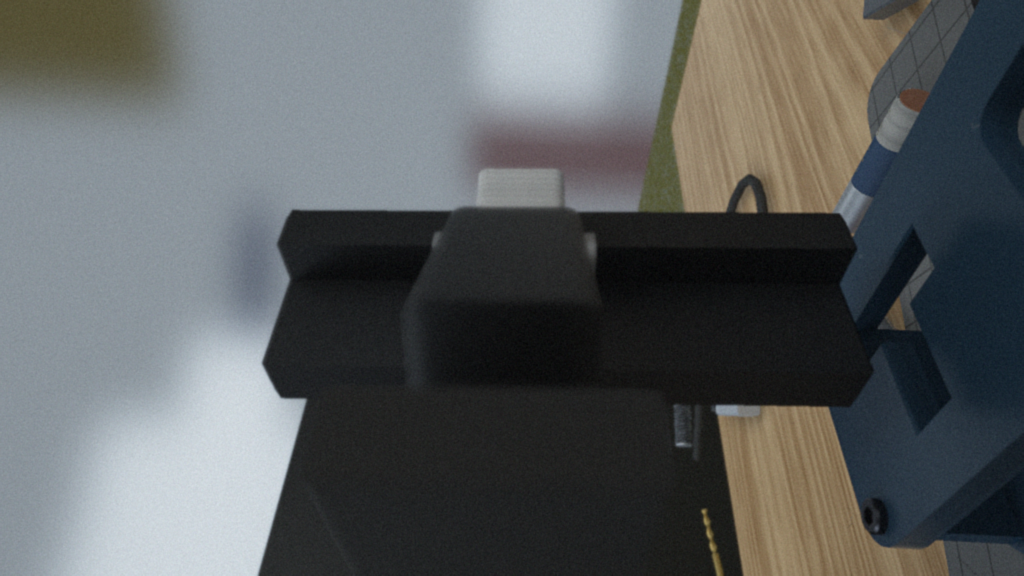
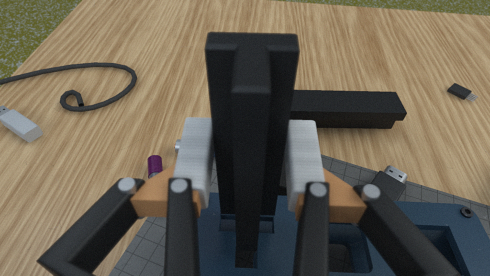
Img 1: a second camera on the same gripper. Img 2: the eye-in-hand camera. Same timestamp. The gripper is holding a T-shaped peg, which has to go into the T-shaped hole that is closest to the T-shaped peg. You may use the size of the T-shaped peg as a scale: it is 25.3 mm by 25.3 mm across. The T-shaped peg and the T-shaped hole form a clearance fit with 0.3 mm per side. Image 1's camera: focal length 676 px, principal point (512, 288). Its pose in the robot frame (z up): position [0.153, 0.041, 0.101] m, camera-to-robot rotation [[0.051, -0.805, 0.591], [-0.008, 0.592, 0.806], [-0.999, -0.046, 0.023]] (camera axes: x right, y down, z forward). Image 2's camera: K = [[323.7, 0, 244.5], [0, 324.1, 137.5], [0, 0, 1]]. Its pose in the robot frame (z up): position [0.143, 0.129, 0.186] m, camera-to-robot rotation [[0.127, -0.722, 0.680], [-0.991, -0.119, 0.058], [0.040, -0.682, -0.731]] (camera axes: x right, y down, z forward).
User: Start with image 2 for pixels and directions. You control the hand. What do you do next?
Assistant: Move the T-shaped peg 0.0034 m to the near side. Then guide it straight in.
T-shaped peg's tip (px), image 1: (842, 324)
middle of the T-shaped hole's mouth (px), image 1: (902, 343)
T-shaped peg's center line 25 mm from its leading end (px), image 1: (685, 322)
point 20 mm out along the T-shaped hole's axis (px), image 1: (774, 337)
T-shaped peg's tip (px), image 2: (247, 224)
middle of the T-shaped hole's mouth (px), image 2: (246, 240)
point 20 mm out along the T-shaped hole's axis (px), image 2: (248, 218)
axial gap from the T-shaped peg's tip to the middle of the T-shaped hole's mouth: 0.0084 m
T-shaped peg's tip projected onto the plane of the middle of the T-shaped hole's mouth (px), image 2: (246, 233)
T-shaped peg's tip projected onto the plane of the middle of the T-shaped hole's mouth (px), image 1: (895, 327)
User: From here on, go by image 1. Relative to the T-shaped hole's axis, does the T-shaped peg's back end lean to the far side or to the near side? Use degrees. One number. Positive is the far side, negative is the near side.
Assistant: 0.7
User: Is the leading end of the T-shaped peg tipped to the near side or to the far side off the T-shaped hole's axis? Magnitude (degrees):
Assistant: near side, 0.7°
